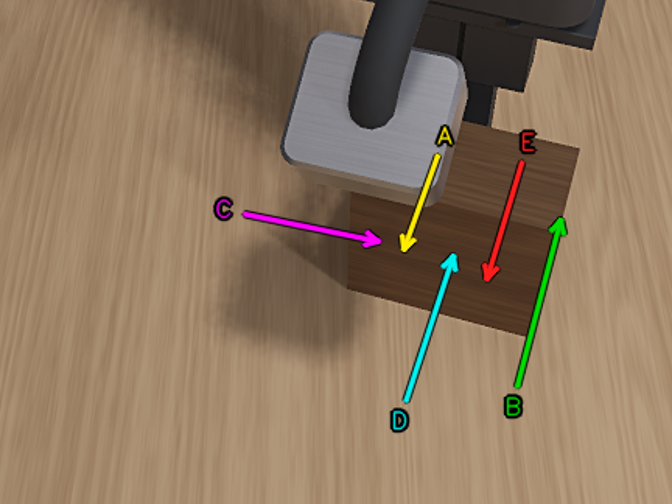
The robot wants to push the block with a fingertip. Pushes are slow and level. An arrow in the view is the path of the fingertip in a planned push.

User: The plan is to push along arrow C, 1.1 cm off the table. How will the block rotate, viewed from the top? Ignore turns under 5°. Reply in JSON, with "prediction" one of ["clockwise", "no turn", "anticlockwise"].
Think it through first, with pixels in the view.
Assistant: The push goes from (245, 214) to (378, 241).
In the view, it goes mostly right.
The center of mass is at (458, 221). Projected to the push's height, it's at (453, 256).
The push's line passes through the center of mass.
Pushing right, through the center of mass, slides it with almost no turn.
Answer: {"prediction": "no turn"}
